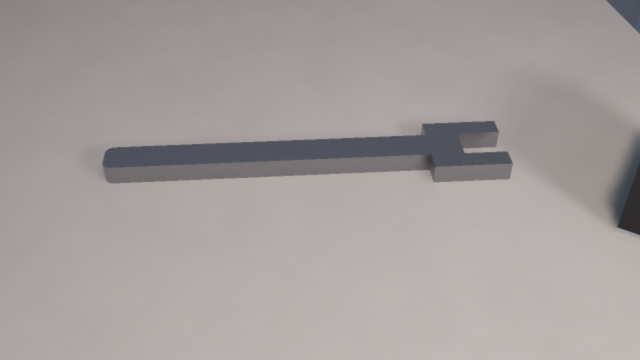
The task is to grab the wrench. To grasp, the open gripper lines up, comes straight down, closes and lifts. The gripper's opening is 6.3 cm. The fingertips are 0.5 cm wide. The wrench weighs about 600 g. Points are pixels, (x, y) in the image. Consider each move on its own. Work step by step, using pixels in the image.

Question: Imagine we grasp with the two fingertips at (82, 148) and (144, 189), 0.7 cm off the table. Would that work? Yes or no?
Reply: Way in: clear.
The fingers overlap it by 0.5 cm from their tips.
They meet a corner or a slope.
That's too steep for friction to hold.
Answer: No

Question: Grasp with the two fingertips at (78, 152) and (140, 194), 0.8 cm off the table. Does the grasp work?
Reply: Way in: clear.
The fingers overlap it by 0.5 cm from their tips.
They meet a corner or a slope.
That's too steep for friction to hold.
Answer: No
